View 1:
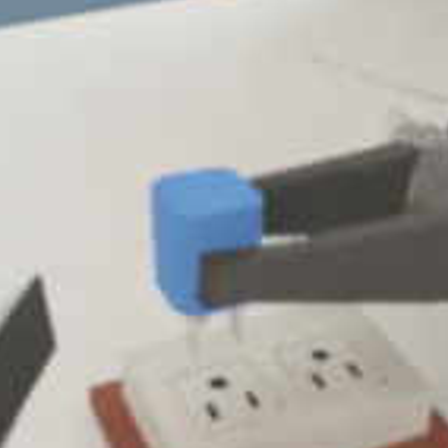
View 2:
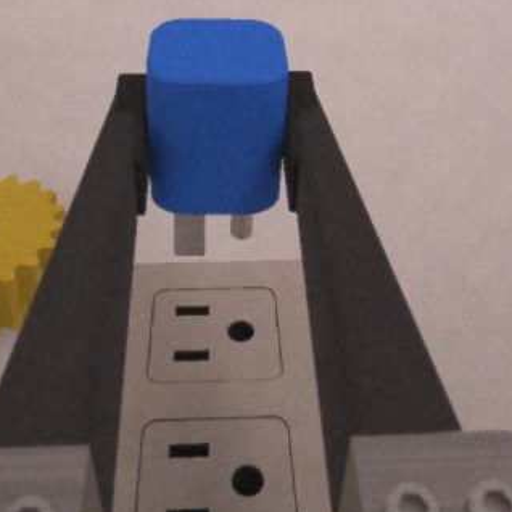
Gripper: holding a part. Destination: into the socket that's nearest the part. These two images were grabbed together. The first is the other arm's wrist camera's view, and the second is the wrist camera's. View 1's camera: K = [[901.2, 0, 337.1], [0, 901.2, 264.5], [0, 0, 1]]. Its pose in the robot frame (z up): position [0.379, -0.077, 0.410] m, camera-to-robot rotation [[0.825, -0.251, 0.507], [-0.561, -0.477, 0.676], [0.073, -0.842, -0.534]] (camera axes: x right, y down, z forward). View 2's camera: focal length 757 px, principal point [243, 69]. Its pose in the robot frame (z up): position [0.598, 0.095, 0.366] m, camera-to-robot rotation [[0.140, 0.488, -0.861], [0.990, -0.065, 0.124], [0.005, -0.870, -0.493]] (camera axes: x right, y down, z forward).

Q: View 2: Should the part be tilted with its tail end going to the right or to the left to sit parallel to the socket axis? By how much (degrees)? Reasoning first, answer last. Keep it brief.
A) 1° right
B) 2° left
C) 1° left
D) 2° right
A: Lower end at [214, 233]
30 mm back along its center line: [216, 117]
If it were straight, that would be at [212, 117]
The difference has a component of 4.2 px to the right
At about 5.1 px/mm, that's 4.2 / 5.1 = 0.8 mm
Its tail end leans asin(0.8 / 30) = 2° that way, so its lower end points to the left
Answer: B

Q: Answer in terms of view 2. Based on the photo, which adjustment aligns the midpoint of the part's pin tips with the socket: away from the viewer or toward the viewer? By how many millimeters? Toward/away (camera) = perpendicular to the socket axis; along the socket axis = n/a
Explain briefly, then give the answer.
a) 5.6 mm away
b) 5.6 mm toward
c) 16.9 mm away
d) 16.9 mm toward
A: View 2: lower end at [214, 233], socket at [214, 331]
View 1: lower end at [207, 334], socket at [225, 395]
Let g be the gap along the axis, d the offset away from view 2's camera, and s the offset to the right in view 2
s ≈ 0.3 mm
In view 2 it looks 20.0 mm out along the axis: 0.66 g + 0.75 d = 20.0
In view 1 it looks 16.9 mm out along the axis: 0.76 g - 0.26 d + 0.6 s = 16.9
Solving: g = 23.9 mm, d = 5.6 mm
Answer: b

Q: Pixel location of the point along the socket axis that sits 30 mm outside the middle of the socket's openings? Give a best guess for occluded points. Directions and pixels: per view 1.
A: [226, 313]

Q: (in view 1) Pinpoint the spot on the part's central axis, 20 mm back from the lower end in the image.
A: [206, 274]

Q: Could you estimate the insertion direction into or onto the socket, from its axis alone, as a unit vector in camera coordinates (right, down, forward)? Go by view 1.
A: [-0.07, 0.84, 0.53]

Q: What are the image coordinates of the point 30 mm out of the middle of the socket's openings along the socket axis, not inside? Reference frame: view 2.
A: [212, 229]

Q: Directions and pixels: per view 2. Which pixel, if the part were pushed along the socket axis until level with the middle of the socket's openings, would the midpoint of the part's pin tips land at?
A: [215, 313]

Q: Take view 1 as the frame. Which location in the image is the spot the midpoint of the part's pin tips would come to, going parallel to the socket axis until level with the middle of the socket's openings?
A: [208, 399]
